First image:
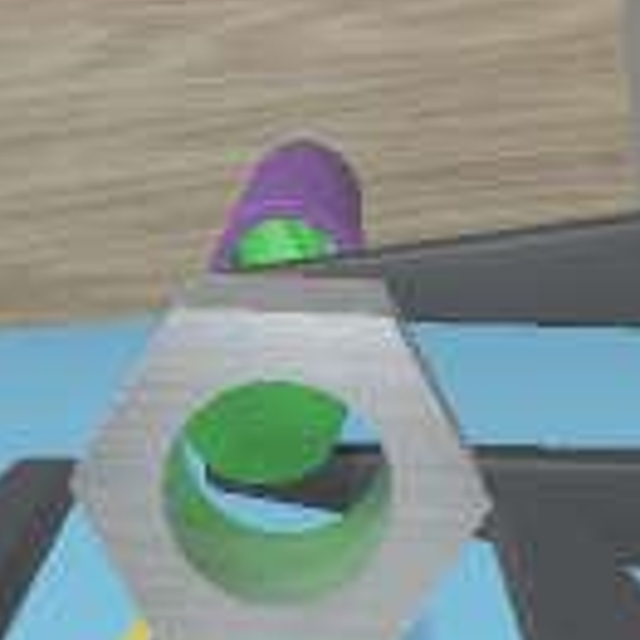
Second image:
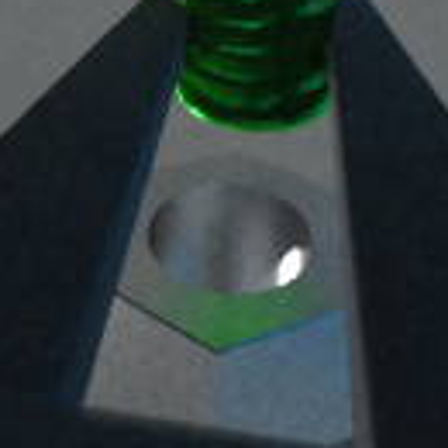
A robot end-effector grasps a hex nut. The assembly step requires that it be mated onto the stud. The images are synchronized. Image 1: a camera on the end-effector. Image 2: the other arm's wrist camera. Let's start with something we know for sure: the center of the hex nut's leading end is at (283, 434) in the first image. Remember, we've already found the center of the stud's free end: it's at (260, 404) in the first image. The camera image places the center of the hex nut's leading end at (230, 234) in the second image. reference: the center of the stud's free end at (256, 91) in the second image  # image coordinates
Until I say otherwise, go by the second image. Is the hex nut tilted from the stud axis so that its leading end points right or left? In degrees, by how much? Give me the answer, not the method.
right, 1.6 deg

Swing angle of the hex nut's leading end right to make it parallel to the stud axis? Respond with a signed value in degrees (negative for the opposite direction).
-1.6

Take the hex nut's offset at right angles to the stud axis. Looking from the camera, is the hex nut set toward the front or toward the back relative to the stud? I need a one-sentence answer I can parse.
It is set toward the front.

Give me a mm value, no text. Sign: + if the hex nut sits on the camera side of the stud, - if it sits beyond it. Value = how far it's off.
3.9

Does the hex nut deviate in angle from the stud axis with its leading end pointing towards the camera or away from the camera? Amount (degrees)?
away, 0.7 deg
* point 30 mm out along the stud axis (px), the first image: (243, 485)
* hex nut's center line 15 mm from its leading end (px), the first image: (279, 476)
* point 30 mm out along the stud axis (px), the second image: (249, 273)
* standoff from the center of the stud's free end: 20.6 mm
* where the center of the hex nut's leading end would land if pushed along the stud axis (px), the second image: (234, 104)
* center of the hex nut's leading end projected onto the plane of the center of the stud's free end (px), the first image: (291, 384)

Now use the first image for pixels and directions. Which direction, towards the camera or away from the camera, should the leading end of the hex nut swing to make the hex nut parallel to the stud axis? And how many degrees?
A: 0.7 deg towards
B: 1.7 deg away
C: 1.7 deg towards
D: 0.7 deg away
C

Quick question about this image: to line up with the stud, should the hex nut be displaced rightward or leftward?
It should be displaced leftward.
